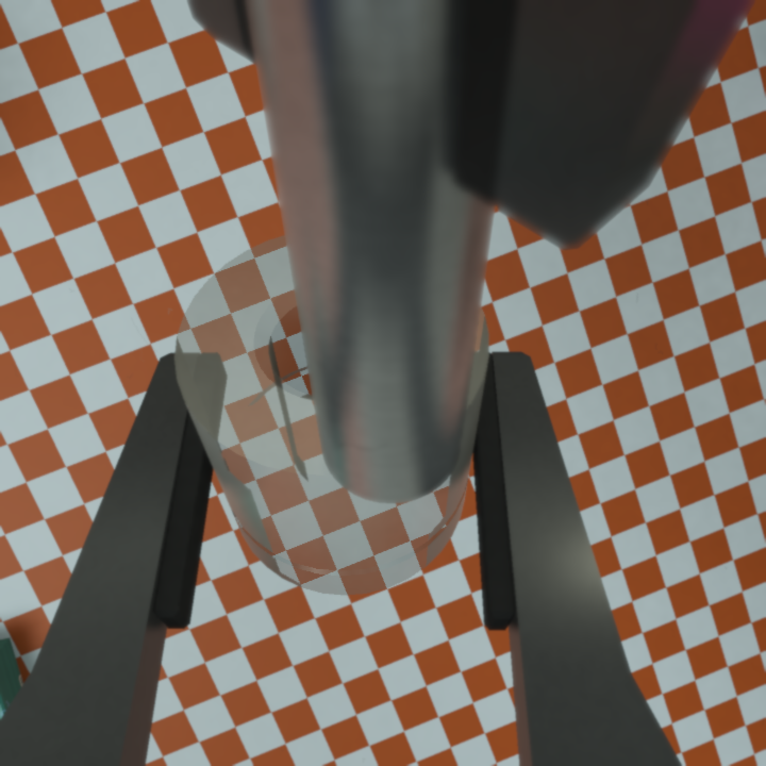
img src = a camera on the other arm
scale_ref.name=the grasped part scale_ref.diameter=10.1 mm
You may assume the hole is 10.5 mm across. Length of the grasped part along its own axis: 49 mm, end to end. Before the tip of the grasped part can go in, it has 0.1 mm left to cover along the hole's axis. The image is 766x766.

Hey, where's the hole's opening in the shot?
(332,335)
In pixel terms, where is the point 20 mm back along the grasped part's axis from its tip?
(388,236)
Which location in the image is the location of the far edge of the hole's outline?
(329,287)
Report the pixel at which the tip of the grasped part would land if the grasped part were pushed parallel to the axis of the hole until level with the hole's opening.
(391,440)
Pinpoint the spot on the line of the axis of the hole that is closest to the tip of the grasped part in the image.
(332,334)
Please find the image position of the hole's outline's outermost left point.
(266,340)
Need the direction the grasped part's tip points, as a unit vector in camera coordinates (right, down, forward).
[0.02, 0.57, 0.82]
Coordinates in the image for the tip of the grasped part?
(391,439)
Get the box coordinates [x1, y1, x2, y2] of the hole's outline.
[266, 287, 397, 389]
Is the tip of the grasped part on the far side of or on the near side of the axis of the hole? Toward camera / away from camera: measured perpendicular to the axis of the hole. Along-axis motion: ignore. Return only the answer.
near side
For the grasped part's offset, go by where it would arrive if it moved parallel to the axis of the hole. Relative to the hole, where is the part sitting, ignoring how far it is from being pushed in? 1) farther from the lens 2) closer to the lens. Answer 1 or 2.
2
